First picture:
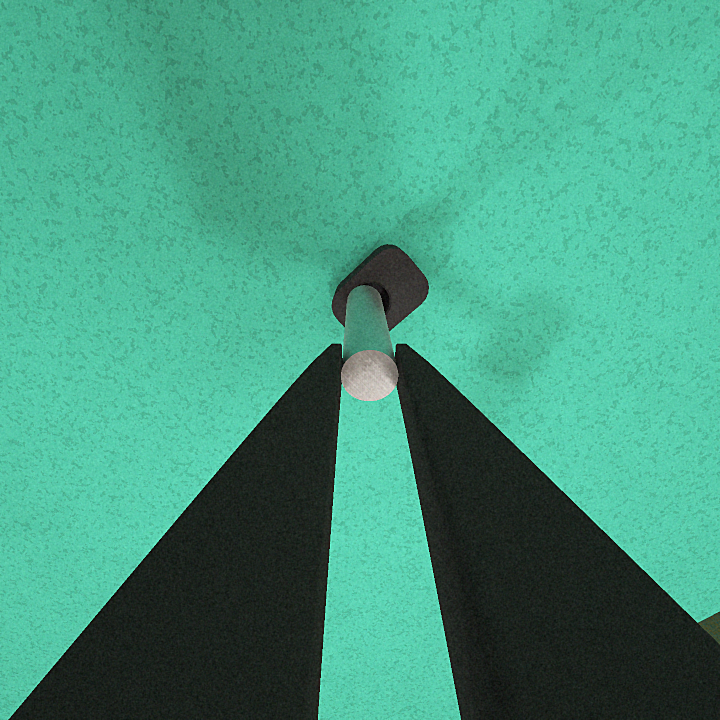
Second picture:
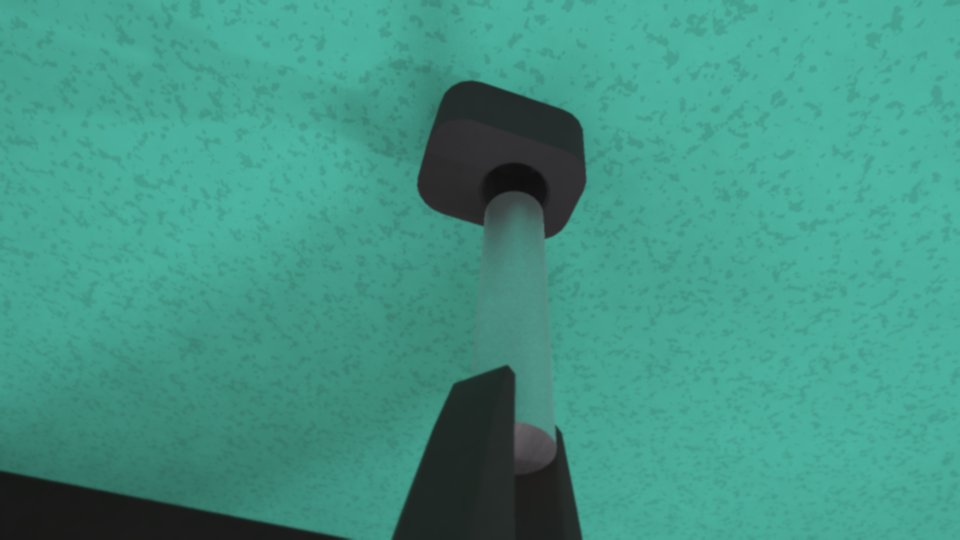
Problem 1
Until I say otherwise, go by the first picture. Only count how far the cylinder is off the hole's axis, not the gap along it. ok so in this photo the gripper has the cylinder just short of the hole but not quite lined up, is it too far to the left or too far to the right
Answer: too far to the left
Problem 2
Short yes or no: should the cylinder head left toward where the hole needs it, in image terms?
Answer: No
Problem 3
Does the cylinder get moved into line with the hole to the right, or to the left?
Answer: right
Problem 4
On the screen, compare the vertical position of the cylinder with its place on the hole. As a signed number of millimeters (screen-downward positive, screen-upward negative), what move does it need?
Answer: +1.5 mm
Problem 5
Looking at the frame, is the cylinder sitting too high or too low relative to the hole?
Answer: Too high
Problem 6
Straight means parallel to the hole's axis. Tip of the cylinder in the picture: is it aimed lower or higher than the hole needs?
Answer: higher
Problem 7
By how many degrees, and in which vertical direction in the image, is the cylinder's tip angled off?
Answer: 3° up
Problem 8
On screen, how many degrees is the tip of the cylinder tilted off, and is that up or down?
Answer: 3°, up
